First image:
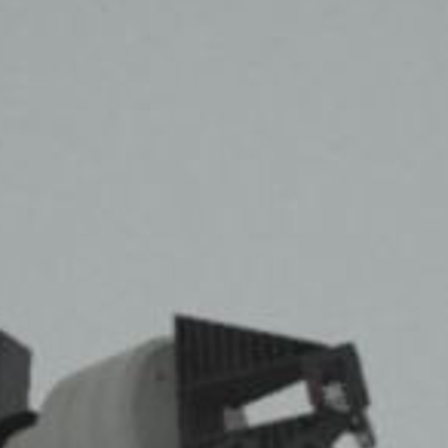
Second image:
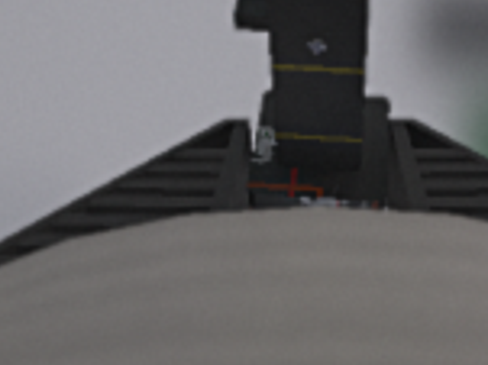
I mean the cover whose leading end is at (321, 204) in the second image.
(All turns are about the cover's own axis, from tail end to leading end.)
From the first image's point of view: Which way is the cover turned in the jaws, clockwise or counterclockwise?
Counterclockwise
